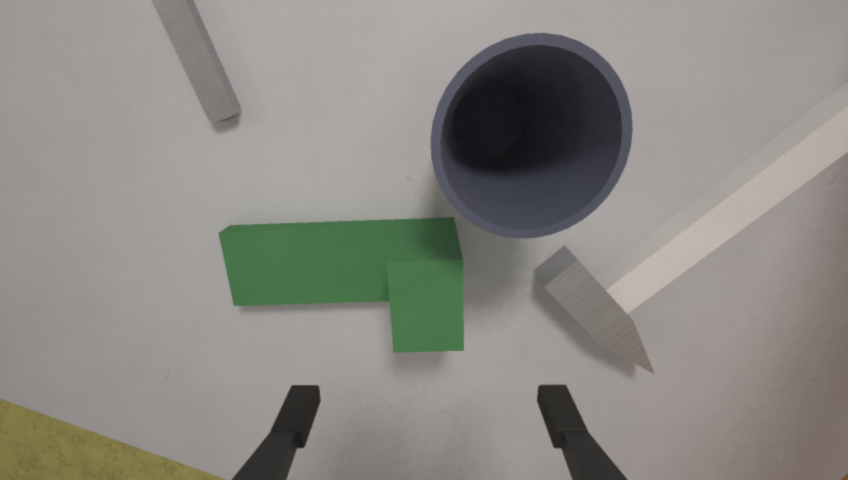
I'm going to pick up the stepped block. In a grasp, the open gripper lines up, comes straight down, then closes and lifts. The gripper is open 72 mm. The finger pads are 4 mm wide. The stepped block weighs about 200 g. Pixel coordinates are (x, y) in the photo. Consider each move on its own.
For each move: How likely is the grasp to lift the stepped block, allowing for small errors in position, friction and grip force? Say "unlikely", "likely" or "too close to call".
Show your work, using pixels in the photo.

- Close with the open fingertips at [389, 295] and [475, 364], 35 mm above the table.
Way in: clear.
The fingers overlap it by 39 mm from their tips.
They meet a corner or a slope.
That's too steep for friction to hold.
Answer: unlikely

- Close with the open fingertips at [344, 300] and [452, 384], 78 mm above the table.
Way in: clear.
Between the pads: nothing. They close 4 mm short of it.
Answer: unlikely

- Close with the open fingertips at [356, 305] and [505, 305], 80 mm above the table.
Way in: clear.
Between the pads: nothing. They close 6 mm short of it.
Answer: unlikely
